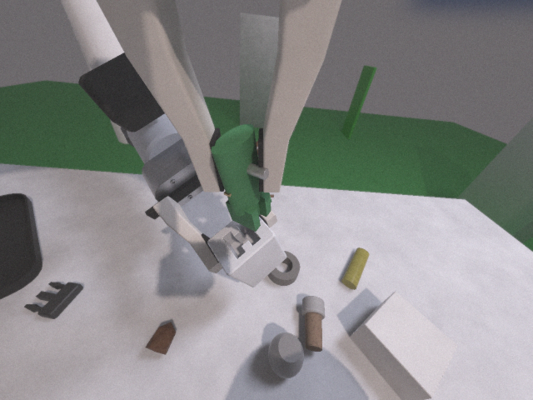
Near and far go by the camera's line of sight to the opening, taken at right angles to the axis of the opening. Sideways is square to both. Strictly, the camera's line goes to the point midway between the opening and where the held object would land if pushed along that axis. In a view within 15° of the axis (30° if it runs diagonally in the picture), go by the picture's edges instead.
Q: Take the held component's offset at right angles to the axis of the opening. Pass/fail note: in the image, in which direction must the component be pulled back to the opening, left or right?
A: Left
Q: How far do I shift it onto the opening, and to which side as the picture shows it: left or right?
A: 16 mm to the left
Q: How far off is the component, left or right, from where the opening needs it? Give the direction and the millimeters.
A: 16 mm right
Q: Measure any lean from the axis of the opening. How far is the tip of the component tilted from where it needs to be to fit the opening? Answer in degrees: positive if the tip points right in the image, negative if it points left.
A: -12°
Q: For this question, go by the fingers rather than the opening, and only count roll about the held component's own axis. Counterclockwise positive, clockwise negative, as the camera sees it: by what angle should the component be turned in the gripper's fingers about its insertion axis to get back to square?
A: 31°
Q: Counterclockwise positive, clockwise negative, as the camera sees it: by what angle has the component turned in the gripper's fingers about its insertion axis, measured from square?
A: -31°
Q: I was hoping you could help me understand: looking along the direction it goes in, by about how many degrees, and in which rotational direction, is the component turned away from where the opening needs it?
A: 22° counterclockwise
